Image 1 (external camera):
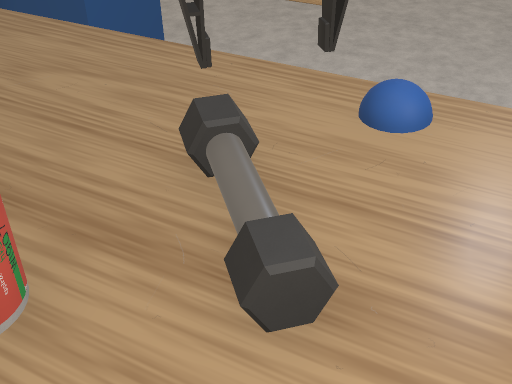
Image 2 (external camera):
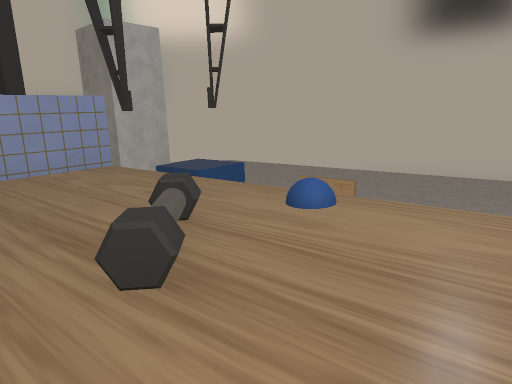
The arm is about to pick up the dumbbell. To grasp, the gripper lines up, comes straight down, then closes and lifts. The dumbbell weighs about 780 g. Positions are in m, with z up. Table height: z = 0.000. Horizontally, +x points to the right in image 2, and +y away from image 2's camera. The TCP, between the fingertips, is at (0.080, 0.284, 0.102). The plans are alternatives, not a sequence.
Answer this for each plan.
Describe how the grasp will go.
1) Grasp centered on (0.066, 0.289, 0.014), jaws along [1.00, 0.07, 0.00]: It's held firmly, and lifts cleanly.
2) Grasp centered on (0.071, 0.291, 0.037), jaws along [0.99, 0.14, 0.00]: The fingers miss it, and close on air.
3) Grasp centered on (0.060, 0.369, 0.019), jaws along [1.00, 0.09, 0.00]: It swings in the fingers, since they grip too far from its center of mass.
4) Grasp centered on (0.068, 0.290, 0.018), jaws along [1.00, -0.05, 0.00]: It's held firmly, and lifts cleanly.
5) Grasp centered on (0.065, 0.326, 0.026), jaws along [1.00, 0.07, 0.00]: It slips out of the fingers as they lift.
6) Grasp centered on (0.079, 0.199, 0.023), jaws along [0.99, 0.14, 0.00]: It slips out as the fingers close.
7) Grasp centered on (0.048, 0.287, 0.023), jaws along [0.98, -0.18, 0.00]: A finger hits the dumbbell on the way in.
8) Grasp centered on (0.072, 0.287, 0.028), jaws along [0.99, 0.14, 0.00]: It slips out of the fingers as they lift.
